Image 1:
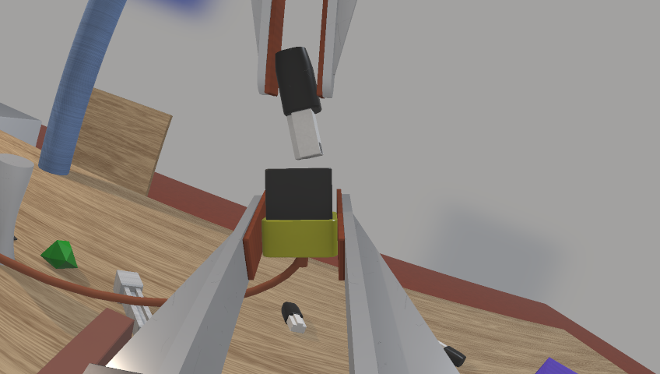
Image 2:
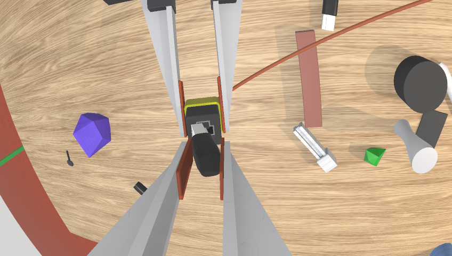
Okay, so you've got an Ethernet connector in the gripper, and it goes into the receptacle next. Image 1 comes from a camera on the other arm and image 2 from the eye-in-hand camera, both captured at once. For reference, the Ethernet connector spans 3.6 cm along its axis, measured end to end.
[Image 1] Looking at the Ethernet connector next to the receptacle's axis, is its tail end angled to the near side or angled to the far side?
Far side

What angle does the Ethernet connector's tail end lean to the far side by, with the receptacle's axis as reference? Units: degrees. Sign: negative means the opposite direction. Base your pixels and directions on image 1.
+2

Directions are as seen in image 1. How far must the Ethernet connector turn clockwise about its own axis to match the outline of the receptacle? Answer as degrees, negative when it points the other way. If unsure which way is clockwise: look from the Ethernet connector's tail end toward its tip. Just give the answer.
-4

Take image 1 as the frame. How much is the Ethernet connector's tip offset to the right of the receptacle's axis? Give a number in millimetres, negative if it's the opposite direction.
+4.0

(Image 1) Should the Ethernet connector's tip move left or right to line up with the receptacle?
Left

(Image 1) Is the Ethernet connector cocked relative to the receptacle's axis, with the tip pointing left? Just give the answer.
No

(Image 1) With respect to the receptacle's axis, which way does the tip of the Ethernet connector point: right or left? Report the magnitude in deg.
11 degrees right

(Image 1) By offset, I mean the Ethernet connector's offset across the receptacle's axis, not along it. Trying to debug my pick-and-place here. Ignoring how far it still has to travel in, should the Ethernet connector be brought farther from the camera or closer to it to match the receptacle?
Farther

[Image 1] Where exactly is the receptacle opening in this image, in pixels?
[300, 168]

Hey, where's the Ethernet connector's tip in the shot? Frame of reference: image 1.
[312, 156]

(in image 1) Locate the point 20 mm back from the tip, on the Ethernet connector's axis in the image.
[300, 99]

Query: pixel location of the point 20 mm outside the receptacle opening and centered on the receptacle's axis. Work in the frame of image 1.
[299, 109]

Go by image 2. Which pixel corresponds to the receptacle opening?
[204, 131]

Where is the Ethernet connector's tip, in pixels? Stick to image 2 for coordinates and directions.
[197, 132]

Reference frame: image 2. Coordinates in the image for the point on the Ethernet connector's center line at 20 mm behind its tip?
[203, 148]

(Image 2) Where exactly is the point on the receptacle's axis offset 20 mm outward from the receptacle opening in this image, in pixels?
[204, 147]

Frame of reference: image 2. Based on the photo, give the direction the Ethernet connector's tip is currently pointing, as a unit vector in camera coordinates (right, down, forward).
[-0.28, -0.41, 0.87]

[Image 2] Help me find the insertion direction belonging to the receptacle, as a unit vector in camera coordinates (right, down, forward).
[-0.09, -0.43, 0.90]

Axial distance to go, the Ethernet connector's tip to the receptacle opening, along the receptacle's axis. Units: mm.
3.9 mm

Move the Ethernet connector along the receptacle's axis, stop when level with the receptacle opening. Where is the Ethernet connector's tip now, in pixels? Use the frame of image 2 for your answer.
[197, 129]

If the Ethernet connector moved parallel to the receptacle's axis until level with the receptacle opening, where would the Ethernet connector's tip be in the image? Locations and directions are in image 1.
[312, 168]

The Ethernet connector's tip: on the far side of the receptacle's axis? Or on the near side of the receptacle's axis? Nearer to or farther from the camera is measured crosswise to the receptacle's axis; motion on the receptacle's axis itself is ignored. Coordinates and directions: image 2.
Near side
